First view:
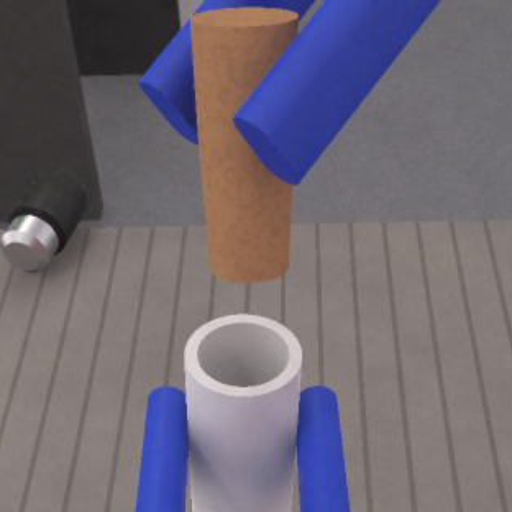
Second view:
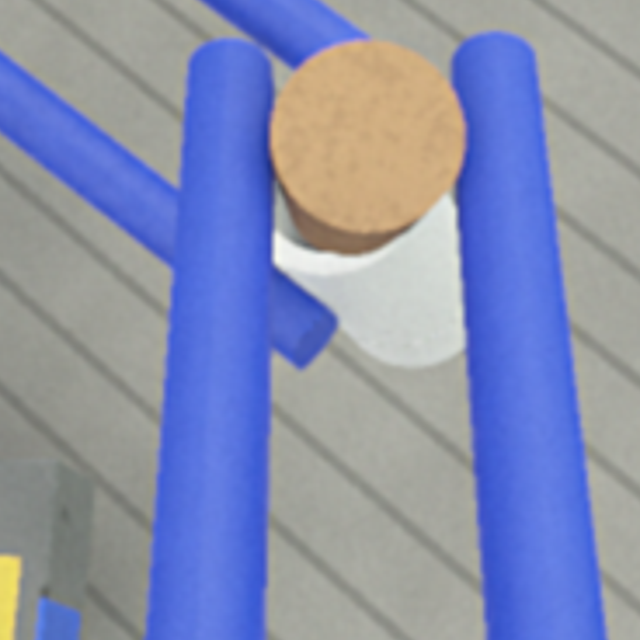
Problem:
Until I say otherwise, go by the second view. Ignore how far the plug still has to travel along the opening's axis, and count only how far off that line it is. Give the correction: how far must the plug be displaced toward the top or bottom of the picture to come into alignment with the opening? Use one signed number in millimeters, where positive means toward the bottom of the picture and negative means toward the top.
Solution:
-4.0 mm

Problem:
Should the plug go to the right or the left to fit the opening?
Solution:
It should go to the left.

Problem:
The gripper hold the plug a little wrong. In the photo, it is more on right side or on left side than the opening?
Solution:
Right side

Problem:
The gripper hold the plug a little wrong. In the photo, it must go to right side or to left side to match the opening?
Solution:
Left side

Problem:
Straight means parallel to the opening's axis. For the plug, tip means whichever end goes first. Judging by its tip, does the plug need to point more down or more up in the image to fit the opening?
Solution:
down

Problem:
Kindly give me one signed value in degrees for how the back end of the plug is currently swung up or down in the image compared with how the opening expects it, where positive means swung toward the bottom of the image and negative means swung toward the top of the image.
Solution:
+9°

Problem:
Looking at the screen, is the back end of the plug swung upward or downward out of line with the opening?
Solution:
downward

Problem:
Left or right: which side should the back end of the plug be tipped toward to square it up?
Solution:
Left

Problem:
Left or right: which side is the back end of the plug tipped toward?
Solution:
Right

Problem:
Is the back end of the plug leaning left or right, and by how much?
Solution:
Right, 13°
